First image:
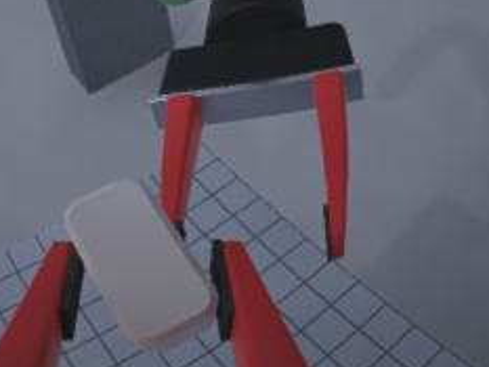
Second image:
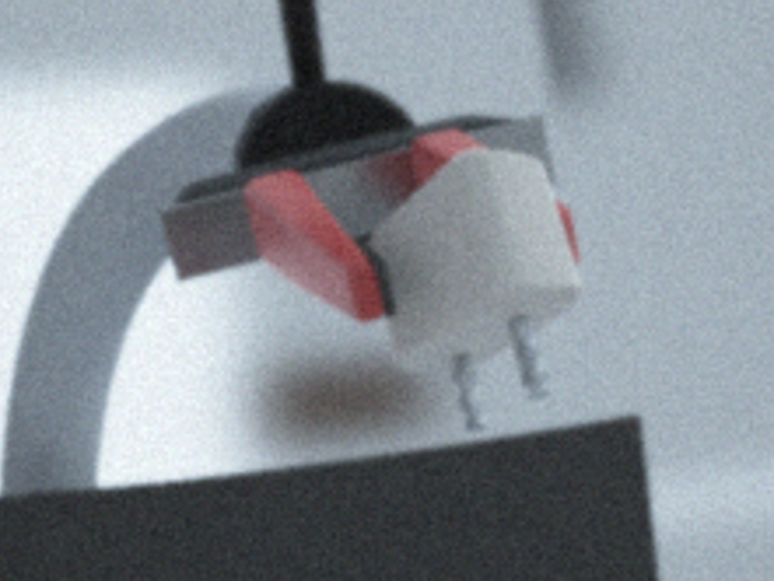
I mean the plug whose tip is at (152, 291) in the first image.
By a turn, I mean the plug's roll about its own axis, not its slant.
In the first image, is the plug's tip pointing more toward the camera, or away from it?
away

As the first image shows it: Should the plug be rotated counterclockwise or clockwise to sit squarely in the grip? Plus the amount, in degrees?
clockwise, 29°

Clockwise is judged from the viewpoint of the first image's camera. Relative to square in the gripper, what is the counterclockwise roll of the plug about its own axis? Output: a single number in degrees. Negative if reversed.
+29
